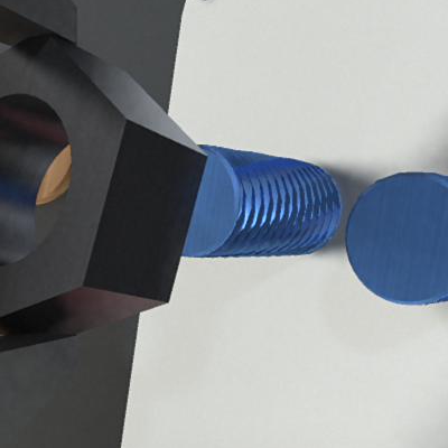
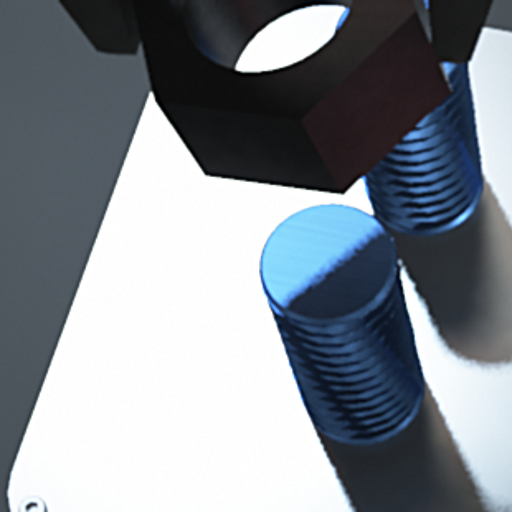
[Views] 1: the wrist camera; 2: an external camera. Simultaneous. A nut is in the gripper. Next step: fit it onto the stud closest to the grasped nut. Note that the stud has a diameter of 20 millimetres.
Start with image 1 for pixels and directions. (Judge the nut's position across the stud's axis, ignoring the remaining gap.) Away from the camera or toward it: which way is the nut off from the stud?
toward
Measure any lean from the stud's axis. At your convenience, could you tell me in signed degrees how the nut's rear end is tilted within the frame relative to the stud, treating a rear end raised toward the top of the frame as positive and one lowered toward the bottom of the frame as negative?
+9°
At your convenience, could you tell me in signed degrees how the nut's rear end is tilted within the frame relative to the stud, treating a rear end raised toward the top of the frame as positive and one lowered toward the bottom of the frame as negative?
+9°
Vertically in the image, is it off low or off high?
Low
